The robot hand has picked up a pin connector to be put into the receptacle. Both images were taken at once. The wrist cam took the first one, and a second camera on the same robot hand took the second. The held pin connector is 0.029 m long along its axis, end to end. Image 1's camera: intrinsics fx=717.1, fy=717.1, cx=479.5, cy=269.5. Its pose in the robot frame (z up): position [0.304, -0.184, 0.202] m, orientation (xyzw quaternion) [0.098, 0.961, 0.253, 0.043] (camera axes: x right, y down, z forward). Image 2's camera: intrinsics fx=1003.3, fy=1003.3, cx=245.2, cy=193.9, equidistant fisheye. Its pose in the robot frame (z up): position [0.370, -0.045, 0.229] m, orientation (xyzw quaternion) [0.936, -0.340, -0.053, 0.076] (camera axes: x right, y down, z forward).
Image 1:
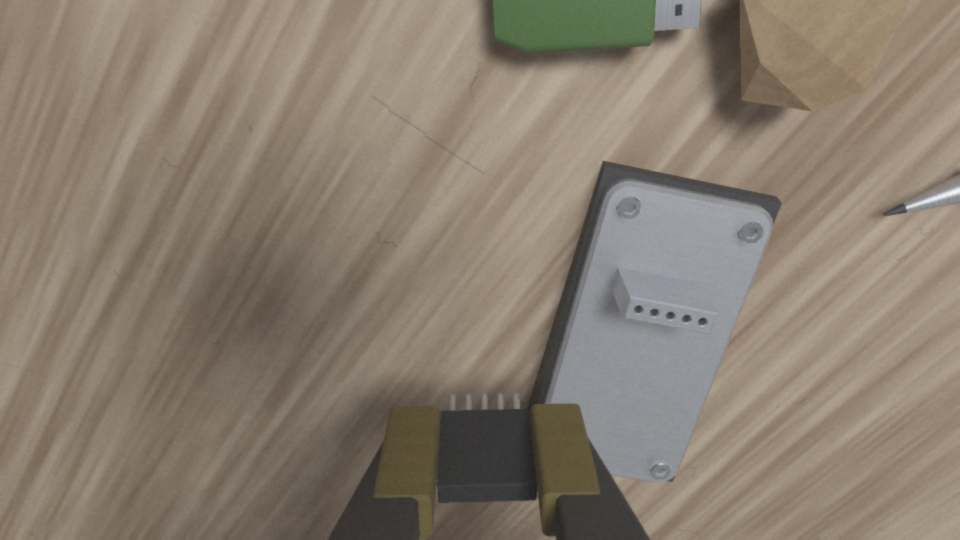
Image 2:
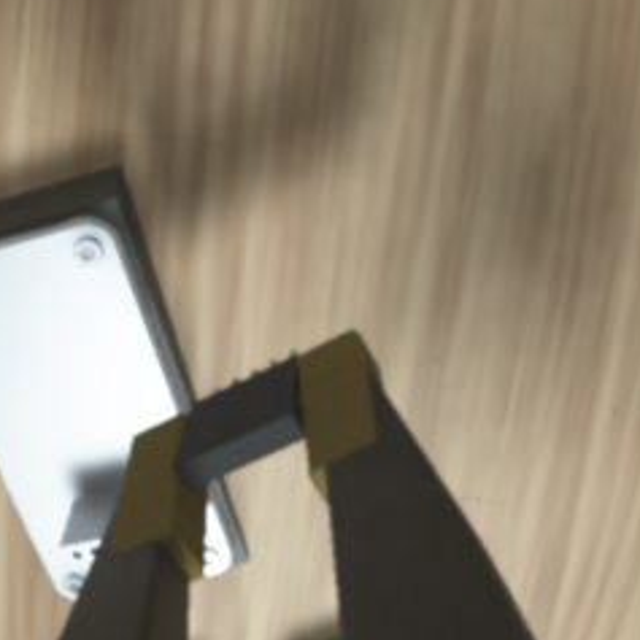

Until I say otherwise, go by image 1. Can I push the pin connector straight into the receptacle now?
Not yet. Swing the pin connector's back end 6° towards the camera, pivoting on its leading end. Twist it 13° clockwise, as seen from its back end. Shift the pin connector 42.7 mm right and 10.1 mm towards the camera. Then guide it straight in.

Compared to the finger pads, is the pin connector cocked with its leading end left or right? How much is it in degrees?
1° left

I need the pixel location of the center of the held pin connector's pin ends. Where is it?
(484, 396)

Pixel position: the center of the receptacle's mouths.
(670, 316)

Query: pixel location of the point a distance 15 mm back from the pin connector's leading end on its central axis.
(485, 443)

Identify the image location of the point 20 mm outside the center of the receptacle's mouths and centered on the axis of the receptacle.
(695, 365)

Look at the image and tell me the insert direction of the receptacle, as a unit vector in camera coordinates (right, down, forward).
[0.01, -0.40, 0.92]

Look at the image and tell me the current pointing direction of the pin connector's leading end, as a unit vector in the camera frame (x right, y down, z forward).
[-0.02, -0.48, 0.88]

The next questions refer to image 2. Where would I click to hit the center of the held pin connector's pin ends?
(255, 372)

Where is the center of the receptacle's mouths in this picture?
(113, 548)

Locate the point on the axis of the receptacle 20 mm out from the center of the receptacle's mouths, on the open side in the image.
(97, 619)

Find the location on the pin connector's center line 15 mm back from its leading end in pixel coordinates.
(247, 411)

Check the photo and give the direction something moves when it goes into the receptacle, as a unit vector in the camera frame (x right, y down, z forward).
[0.02, -0.28, 0.96]

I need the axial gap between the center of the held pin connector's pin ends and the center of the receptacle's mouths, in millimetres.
0.4

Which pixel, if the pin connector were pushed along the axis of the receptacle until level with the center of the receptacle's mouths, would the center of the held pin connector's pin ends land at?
(255, 371)

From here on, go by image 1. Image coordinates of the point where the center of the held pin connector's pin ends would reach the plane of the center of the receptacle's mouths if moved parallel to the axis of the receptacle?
(484, 395)

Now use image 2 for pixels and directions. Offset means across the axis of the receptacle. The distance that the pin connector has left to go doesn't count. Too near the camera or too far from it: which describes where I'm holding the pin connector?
Too near the camera.

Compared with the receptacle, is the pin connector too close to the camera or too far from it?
Too close
